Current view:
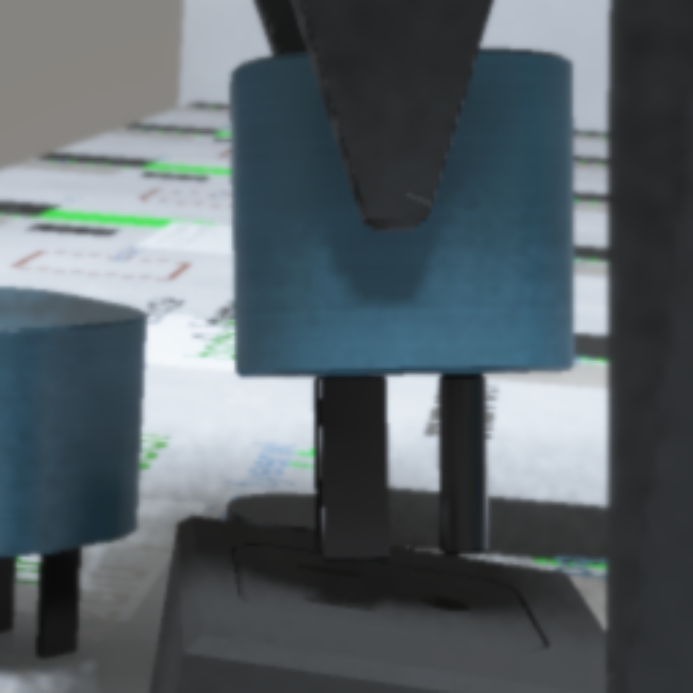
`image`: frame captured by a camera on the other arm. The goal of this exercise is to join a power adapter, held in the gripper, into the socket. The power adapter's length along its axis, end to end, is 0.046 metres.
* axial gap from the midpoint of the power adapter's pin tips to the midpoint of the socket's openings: 4.3 mm
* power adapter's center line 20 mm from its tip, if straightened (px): (442, 354)
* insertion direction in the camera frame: [-0.17, 0.95, 0.27]

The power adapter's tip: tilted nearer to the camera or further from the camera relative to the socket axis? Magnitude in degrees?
9 deg nearer

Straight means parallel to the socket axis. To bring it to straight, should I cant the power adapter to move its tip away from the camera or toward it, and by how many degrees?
Tip away from the camera, 9°
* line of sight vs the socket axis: 76 deg
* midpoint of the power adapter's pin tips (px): (404, 555)

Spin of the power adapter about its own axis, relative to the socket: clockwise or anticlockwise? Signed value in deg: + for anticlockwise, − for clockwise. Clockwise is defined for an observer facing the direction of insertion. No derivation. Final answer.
-2
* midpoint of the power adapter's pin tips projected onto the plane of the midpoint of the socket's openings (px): (396, 597)
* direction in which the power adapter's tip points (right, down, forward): [0.02, 0.99, 0.11]

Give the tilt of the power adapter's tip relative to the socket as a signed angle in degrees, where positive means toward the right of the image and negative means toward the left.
+12°
